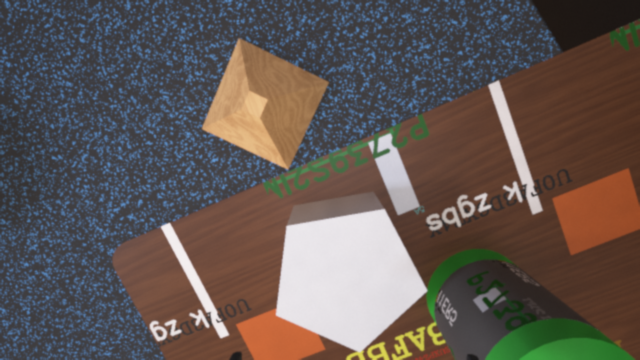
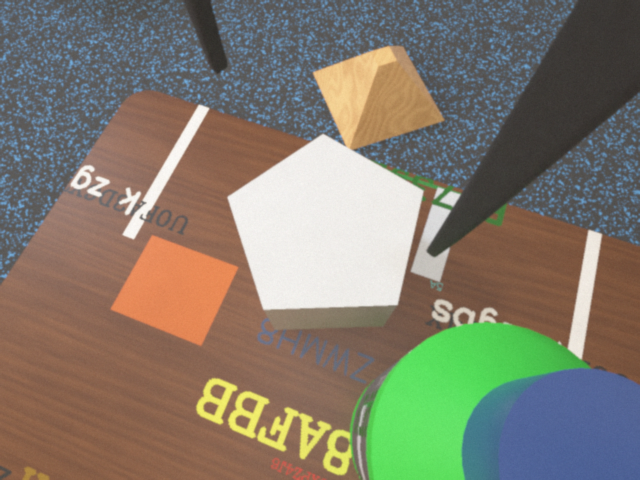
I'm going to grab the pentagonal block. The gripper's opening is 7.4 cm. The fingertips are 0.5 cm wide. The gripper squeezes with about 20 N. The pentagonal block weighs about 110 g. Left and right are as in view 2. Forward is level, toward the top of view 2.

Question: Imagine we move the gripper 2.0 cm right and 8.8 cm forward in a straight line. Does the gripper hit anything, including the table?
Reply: No.
